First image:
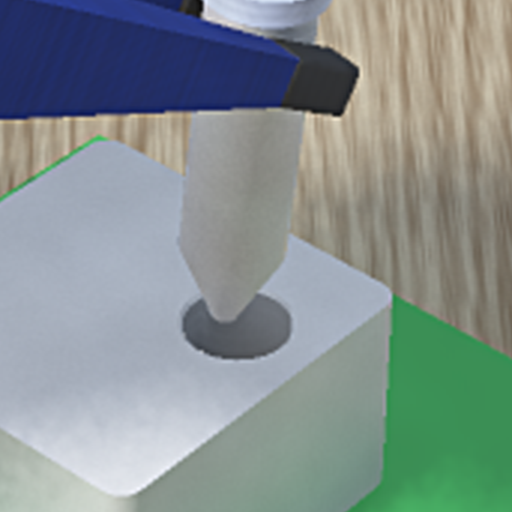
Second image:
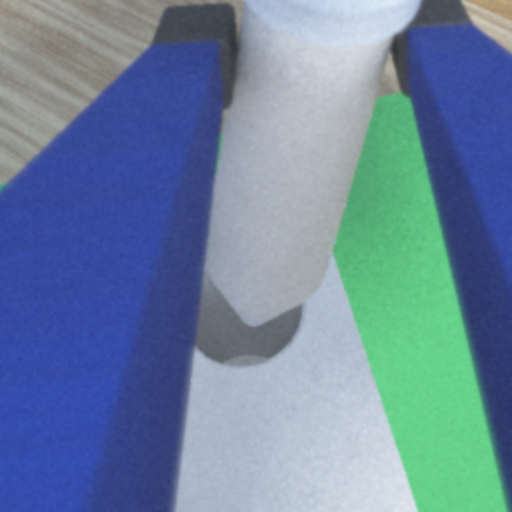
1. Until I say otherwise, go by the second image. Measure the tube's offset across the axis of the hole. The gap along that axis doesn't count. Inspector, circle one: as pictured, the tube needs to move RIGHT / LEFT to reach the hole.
Left
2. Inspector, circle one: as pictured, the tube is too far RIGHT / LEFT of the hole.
Right
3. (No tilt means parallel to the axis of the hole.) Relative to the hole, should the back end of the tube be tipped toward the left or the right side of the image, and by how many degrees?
Toward the left side, 7 degrees
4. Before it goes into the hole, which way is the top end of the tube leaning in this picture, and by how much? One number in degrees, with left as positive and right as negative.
-7°
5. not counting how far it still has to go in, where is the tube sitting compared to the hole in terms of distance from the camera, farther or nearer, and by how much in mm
nearer, 4.6 mm
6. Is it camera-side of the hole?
Yes.
